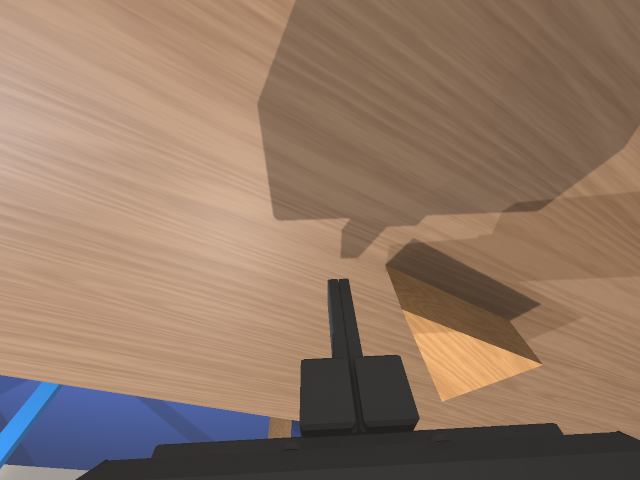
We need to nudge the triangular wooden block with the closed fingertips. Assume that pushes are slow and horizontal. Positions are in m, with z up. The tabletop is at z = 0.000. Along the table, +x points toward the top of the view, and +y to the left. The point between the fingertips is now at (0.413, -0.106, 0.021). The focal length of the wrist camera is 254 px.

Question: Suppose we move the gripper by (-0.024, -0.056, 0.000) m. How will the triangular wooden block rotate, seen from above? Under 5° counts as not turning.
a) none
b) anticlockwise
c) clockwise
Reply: c
